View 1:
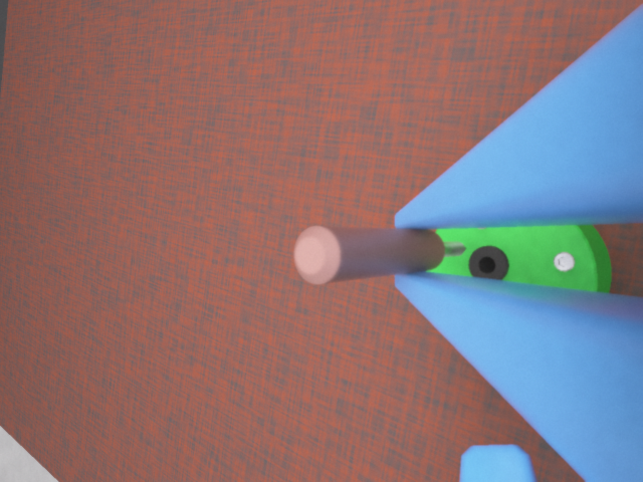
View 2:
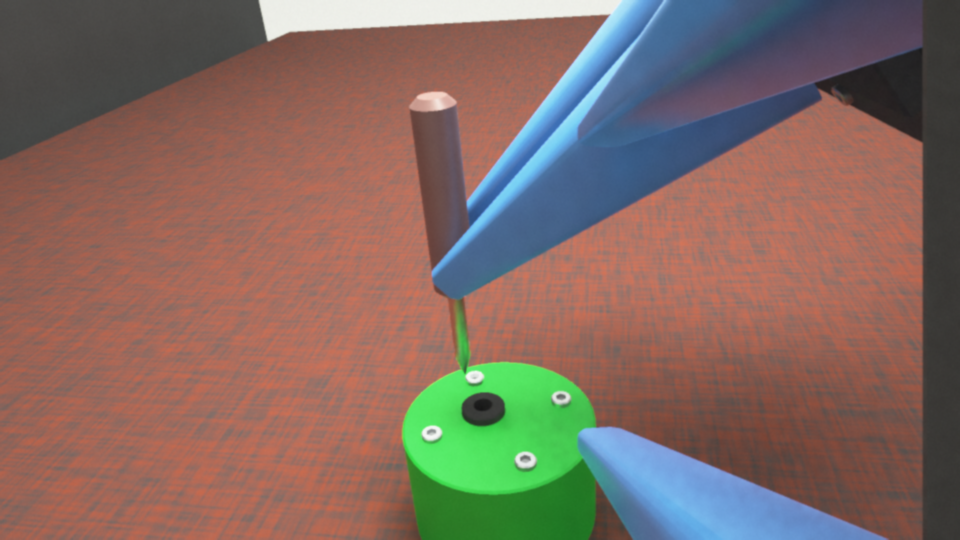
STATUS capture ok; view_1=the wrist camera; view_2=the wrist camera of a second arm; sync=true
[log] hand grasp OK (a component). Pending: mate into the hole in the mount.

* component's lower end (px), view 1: [465, 248]
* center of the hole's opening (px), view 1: [486, 265]
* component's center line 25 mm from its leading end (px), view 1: [431, 249]
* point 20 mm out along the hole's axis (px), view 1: [464, 268]
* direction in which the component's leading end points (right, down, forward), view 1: [0.59, 0.00, 0.81]
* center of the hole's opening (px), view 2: [482, 404]
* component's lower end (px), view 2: [465, 373]
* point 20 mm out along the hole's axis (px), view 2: [477, 345]
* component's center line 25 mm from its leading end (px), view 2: [455, 297]
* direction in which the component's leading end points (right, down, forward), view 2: [0.08, 0.88, 0.48]
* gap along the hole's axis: 7 mm
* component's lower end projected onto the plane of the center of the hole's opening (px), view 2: [467, 393]
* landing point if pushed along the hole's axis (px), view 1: [473, 248]
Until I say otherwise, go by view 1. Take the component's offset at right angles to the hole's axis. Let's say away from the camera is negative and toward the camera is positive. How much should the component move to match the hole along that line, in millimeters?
+4 mm
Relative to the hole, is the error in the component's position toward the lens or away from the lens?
Away from the lens
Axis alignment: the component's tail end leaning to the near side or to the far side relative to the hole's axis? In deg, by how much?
0°
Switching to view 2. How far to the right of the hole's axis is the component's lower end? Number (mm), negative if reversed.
-4
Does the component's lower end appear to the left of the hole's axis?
yes
